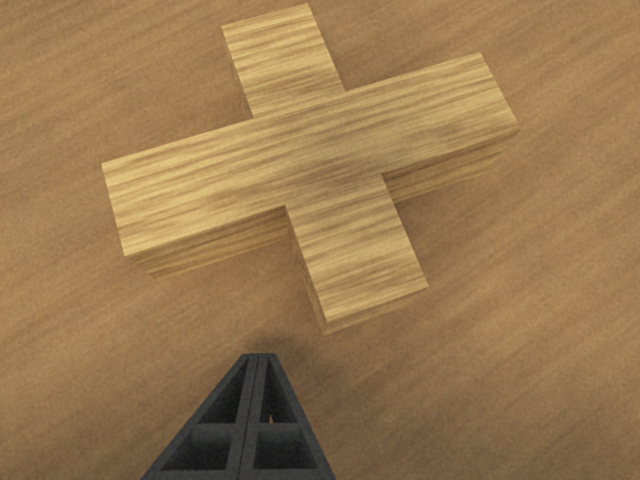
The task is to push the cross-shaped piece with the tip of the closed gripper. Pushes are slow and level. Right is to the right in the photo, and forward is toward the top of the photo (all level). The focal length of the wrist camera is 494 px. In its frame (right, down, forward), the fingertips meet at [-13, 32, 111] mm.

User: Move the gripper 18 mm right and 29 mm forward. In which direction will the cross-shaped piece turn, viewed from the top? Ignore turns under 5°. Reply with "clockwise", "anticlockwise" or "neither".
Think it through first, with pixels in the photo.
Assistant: The push goes from [260, 382] to [338, 258].
In the photo, it goes mostly up.
The center of mass is at [315, 168]. Projected to the push's height, it's at [315, 177].
The push's line passes right of the center of mass.
Pushing up, right of the center of mass, turns it counterclockwise.
Answer: anticlockwise

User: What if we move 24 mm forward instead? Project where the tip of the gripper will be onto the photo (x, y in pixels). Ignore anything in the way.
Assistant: [264, 277]
